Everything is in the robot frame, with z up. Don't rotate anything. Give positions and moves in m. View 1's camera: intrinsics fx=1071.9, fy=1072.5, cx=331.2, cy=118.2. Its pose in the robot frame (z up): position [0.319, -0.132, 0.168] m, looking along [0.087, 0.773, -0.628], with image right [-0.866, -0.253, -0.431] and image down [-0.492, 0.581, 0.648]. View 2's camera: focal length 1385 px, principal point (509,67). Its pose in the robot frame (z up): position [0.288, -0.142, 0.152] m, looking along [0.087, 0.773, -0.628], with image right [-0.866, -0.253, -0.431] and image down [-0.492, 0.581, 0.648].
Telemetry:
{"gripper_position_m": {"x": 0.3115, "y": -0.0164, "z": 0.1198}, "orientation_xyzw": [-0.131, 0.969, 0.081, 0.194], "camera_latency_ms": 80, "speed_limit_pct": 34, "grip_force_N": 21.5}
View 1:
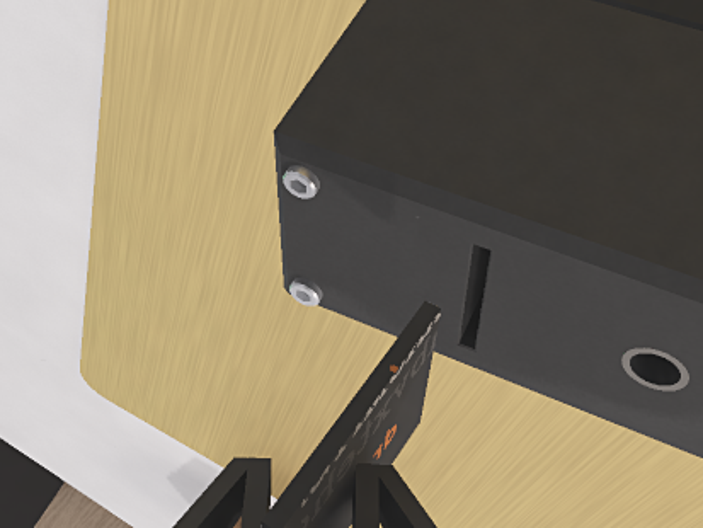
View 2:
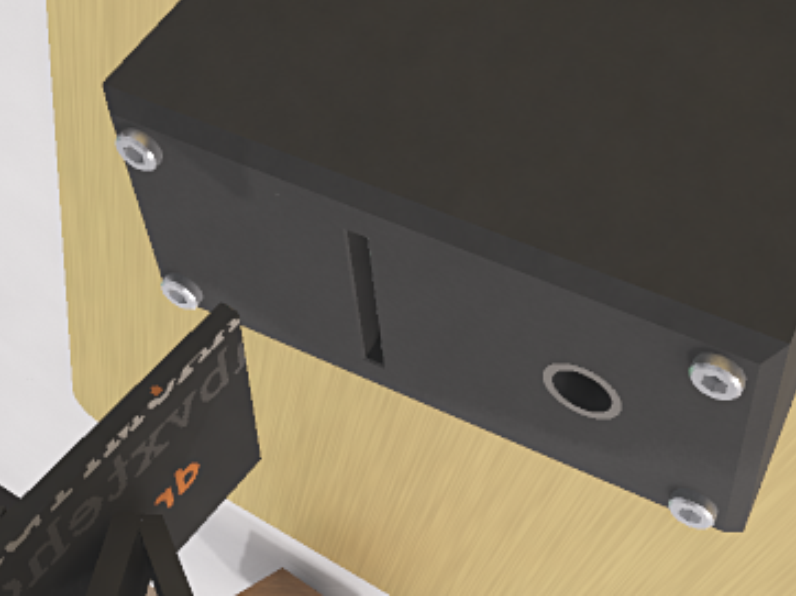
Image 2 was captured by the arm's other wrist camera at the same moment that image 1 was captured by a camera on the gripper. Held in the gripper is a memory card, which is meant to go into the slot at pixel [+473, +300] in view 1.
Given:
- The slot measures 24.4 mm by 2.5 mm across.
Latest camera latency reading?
80 ms
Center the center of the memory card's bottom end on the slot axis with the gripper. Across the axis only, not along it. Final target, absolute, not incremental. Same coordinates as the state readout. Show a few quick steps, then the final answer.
Now at {"x": 0.3115, "y": -0.0164, "z": 0.1198}
Move by {"x": -0.0040, "y": 0.0130, "z": 0.0000}
x: 0.3115 - 0.0040 = 0.3075
y: -0.0164 + 0.0130 = -0.0034
z: 0.1198 + 0.0000 = 0.1198
So: {"x": 0.3075, "y": -0.0034, "z": 0.1198}
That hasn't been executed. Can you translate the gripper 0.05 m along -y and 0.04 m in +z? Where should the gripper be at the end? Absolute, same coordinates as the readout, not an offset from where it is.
{"x": 0.3115, "y": -0.0664, "z": 0.1598}
